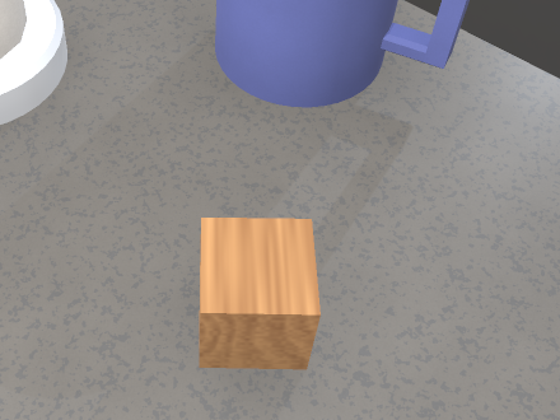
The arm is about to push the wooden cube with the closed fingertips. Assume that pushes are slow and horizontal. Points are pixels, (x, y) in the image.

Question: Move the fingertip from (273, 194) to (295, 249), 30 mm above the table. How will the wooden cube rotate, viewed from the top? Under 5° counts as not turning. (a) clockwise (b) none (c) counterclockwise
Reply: a

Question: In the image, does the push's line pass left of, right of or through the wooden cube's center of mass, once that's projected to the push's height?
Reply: Right of it

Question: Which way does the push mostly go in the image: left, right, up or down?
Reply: down
